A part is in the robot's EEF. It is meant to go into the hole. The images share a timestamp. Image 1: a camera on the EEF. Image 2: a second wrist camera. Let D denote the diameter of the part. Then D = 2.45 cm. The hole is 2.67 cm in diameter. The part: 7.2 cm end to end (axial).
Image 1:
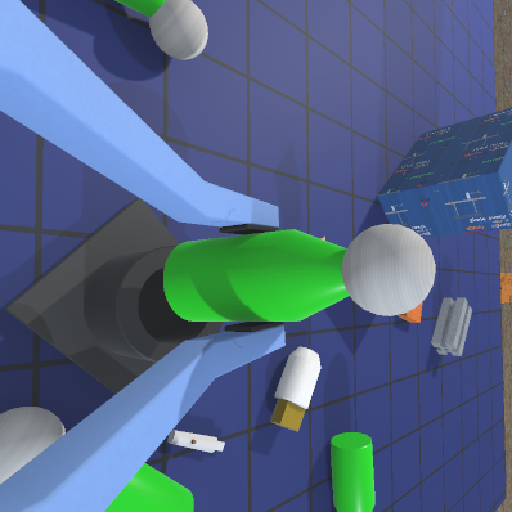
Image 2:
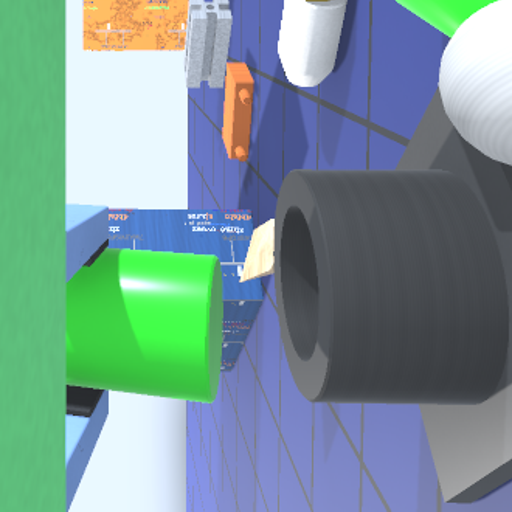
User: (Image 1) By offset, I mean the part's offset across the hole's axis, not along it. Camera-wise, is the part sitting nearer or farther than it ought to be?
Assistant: nearer

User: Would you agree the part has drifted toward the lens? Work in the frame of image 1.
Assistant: Yes

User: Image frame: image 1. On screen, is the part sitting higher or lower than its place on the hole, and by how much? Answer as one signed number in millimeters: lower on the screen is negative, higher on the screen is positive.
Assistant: +7 mm

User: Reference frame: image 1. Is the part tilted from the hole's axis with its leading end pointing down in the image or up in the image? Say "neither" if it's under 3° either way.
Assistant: neither

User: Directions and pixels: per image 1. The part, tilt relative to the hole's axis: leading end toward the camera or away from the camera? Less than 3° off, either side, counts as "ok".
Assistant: toward

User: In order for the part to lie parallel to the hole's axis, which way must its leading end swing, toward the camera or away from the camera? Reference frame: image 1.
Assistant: away

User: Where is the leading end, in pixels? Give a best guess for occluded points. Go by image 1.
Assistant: [193, 281]

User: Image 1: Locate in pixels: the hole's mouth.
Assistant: [177, 304]

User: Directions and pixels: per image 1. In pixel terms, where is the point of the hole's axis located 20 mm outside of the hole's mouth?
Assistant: [212, 305]

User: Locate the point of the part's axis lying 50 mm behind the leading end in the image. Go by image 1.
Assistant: [344, 272]

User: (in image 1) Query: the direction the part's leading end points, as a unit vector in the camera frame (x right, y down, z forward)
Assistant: [-0.90, 0.05, 0.44]

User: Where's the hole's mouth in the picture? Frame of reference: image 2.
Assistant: [297, 280]

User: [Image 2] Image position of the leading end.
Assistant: [216, 327]

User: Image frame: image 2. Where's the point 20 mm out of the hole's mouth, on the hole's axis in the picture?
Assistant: [185, 279]

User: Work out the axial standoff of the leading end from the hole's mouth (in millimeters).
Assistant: 15 mm

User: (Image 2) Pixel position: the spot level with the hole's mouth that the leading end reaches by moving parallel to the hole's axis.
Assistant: [301, 328]

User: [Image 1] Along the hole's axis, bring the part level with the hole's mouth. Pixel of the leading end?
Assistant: [168, 282]
